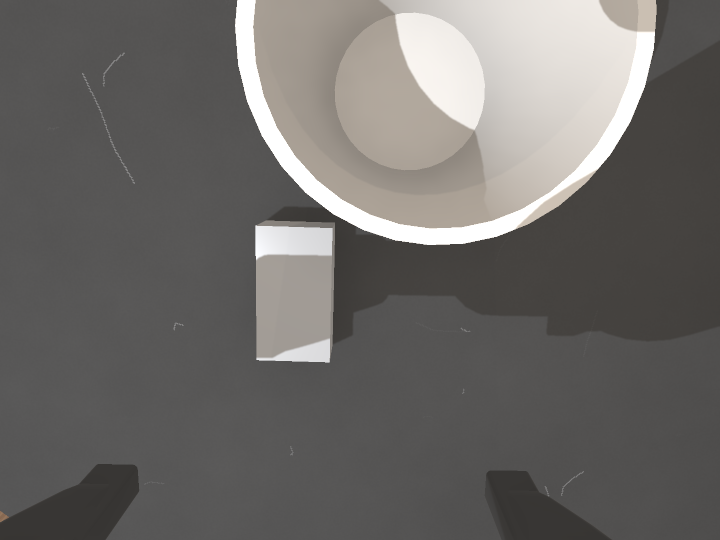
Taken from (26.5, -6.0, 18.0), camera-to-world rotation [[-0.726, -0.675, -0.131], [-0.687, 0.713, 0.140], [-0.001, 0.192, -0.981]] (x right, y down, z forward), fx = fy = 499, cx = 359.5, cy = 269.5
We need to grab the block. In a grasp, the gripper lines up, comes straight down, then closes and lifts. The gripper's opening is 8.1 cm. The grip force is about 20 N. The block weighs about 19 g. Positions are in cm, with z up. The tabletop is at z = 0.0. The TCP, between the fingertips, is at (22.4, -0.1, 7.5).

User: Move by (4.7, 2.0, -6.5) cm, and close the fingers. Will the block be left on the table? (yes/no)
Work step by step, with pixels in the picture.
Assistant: Open fingertips: (80, 323) and (309, 327)
Their height above the table: 1.0 cm
Way in: a finger hits the block at (309, 325).
Answer: yes

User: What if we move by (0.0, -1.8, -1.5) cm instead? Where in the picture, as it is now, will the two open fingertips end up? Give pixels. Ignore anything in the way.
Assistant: (207, 398) and (520, 403)

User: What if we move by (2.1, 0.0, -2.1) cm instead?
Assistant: (112, 382) and (411, 387)
